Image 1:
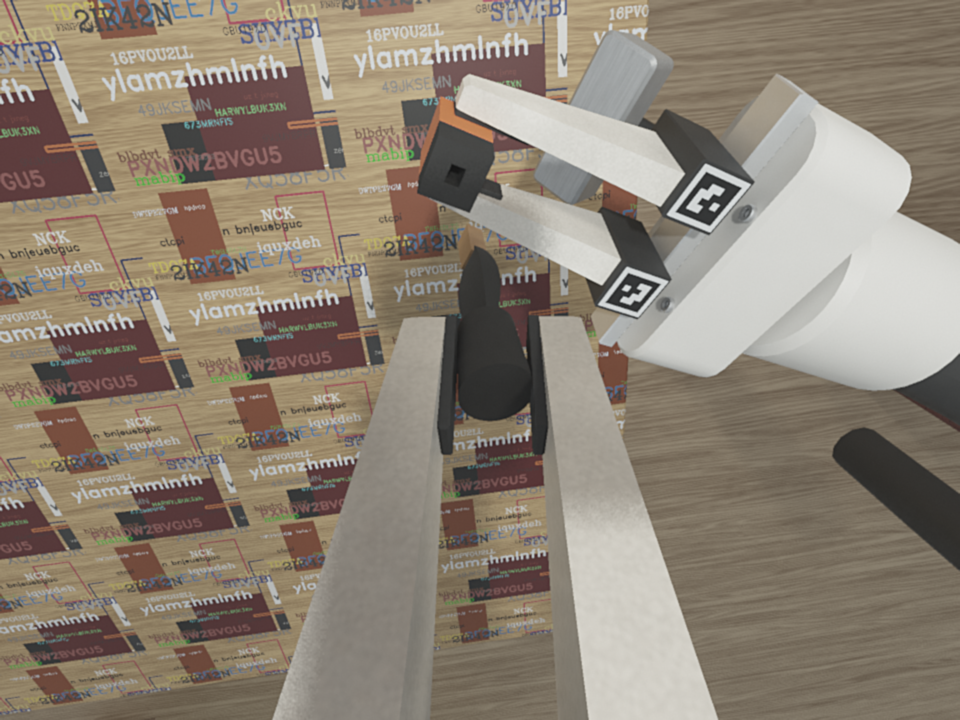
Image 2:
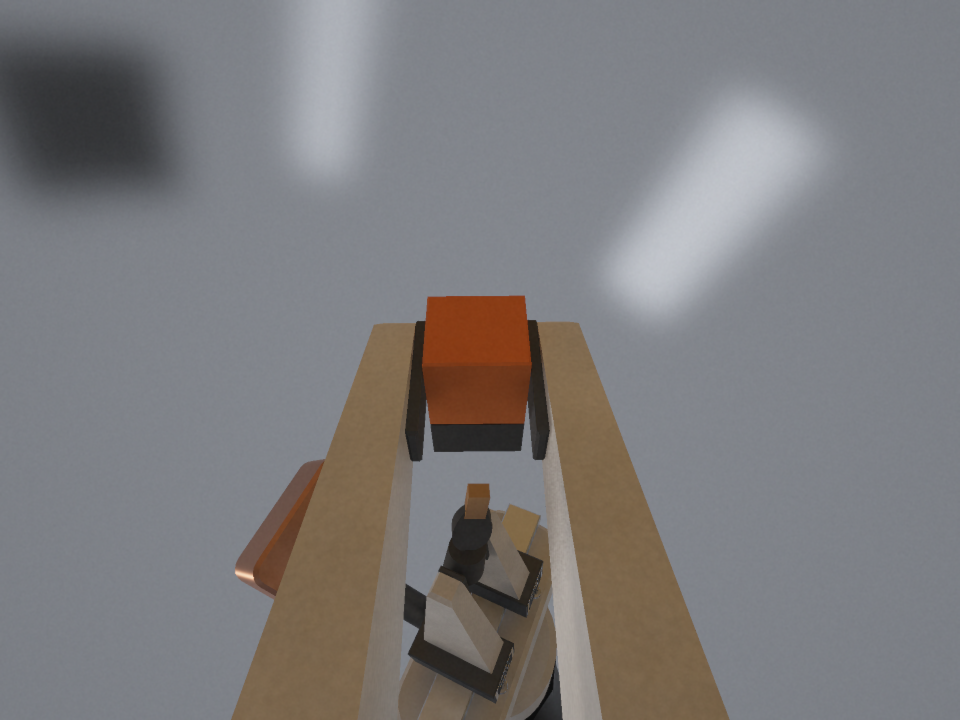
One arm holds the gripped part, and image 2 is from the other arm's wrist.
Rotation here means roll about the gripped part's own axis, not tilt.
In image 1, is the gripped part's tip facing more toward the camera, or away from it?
away

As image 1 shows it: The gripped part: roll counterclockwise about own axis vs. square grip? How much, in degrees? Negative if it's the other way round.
-27

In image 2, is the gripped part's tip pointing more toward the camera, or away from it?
toward
